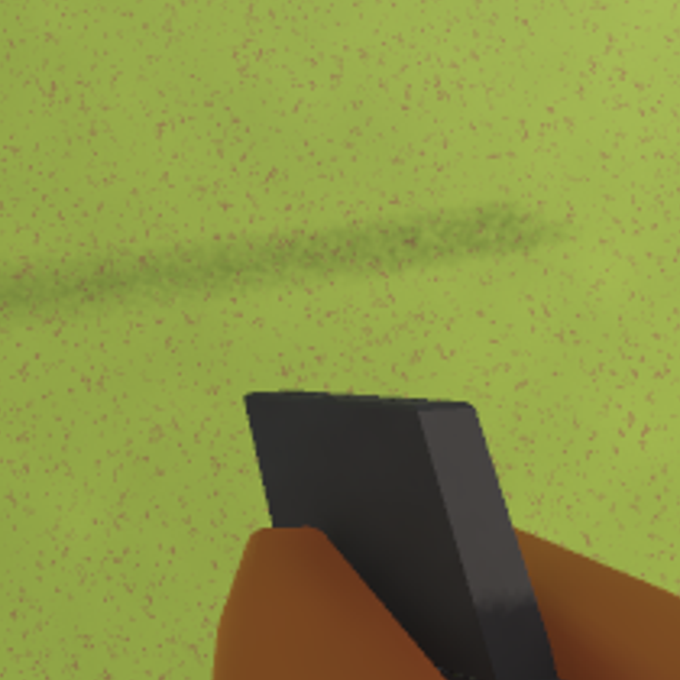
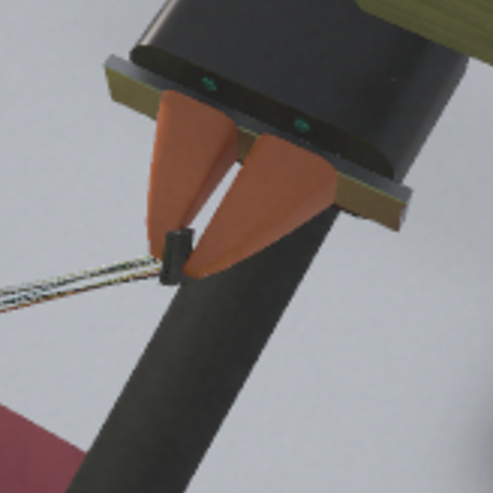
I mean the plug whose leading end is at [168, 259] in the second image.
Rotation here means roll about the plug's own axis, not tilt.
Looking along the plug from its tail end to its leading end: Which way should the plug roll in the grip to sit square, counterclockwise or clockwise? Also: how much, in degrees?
Counterclockwise, 15°

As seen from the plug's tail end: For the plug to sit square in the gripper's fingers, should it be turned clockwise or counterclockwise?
Counterclockwise

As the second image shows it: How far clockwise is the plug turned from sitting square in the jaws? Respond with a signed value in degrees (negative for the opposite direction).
-15
